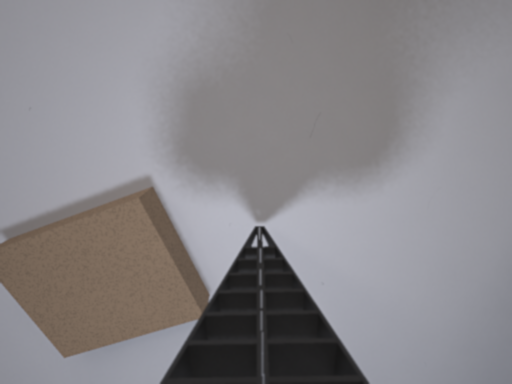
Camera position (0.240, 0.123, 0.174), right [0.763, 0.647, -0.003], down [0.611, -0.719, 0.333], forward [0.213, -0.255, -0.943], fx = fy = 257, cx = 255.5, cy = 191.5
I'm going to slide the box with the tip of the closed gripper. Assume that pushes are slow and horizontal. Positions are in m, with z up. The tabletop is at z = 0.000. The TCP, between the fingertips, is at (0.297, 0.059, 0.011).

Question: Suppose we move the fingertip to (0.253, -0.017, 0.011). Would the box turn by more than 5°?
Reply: No.
